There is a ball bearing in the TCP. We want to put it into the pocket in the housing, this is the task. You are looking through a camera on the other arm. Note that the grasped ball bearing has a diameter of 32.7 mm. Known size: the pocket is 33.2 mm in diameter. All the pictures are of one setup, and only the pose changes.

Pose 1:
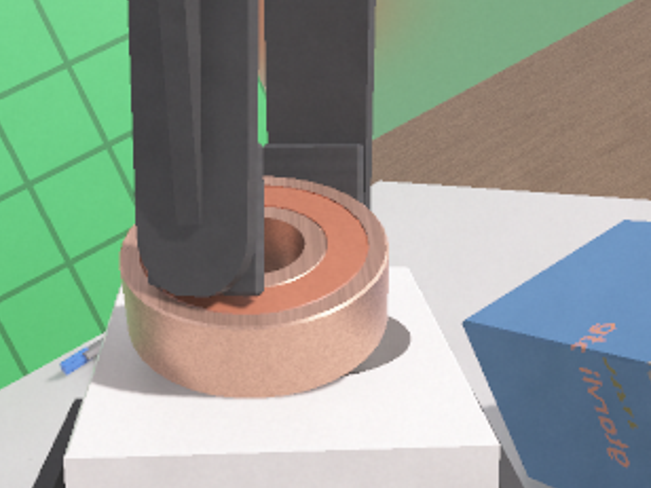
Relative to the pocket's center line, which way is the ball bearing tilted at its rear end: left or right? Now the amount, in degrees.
2 degrees left
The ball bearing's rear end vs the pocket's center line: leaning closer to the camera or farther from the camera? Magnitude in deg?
20 degrees closer
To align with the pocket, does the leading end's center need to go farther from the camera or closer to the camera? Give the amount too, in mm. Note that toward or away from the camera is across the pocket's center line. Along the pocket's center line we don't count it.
6.5 mm farther
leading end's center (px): (257, 311)
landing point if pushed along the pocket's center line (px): (258, 353)

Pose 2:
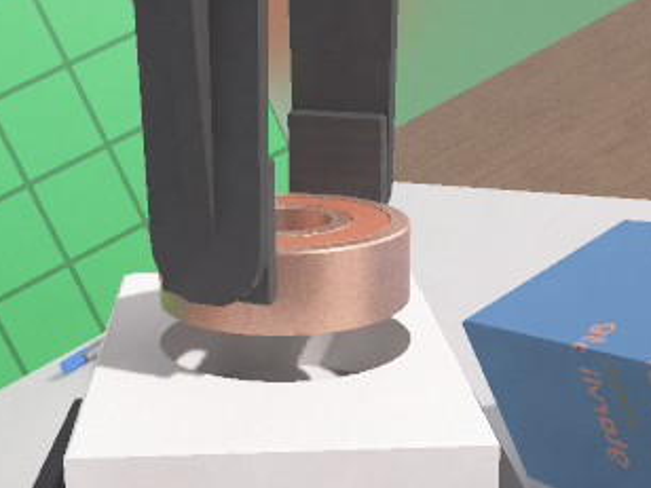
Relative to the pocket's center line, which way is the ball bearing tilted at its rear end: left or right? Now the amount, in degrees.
0 degrees
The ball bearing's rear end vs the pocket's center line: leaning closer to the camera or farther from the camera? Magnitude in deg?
0 degrees
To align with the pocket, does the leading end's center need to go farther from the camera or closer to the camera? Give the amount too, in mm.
0.0 mm
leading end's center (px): (284, 295)
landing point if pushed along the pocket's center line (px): (285, 336)

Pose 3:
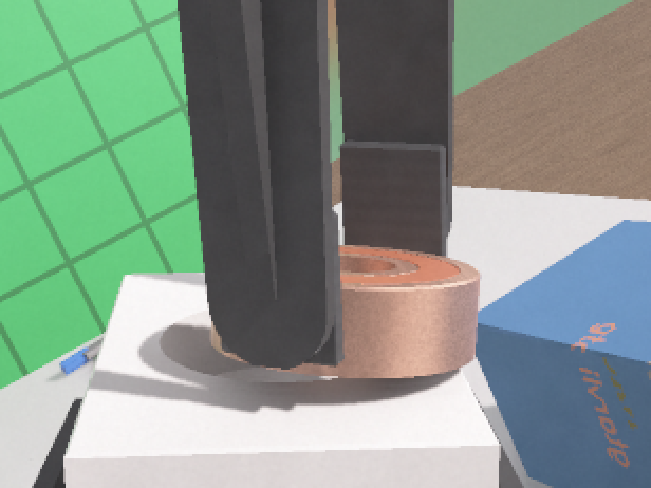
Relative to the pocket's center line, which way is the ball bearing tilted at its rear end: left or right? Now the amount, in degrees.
3 degrees right
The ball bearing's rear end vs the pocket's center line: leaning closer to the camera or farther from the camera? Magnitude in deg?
6 degrees farther
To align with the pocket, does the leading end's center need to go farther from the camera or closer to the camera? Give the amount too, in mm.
9.6 mm farther
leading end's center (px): (342, 344)
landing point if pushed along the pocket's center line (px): (342, 361)

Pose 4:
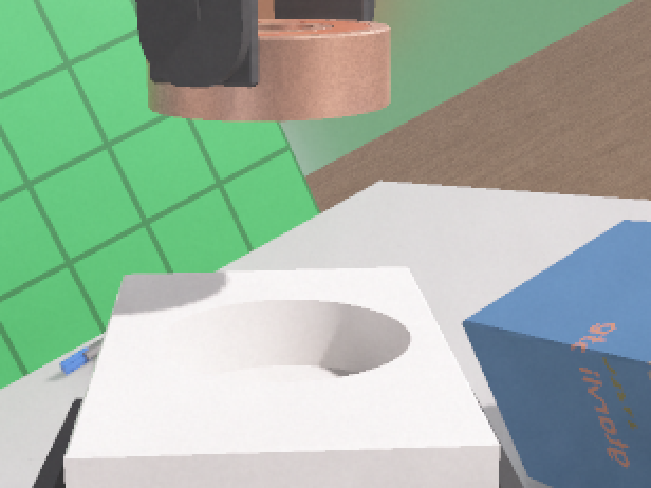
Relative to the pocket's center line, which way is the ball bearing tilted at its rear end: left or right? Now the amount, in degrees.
0 degrees
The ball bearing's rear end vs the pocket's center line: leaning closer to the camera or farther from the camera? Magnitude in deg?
0 degrees
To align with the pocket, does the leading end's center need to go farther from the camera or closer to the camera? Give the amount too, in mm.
11.7 mm closer
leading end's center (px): (269, 103)
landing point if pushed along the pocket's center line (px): (272, 309)

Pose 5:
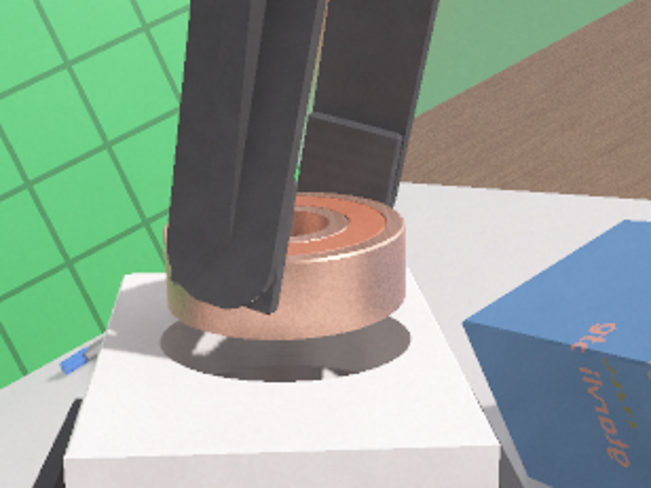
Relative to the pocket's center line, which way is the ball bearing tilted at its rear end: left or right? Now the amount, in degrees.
1 degree left
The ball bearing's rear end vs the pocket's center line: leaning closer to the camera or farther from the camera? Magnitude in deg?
3 degrees closer
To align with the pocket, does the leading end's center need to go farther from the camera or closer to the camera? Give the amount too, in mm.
7.0 mm closer
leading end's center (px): (286, 294)
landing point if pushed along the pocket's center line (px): (286, 320)

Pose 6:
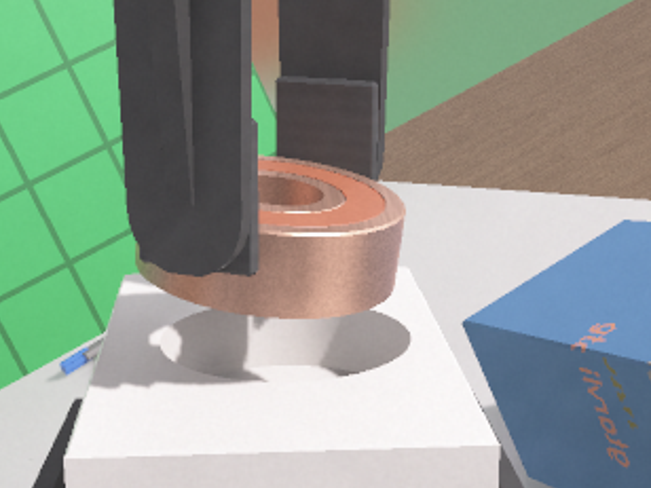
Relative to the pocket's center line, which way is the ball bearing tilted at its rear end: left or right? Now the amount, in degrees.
7 degrees right
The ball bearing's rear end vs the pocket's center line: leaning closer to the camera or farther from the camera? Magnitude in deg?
5 degrees closer
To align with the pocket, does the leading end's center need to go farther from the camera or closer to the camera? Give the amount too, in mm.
5.5 mm farther
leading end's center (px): (265, 267)
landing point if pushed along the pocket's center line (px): (267, 351)
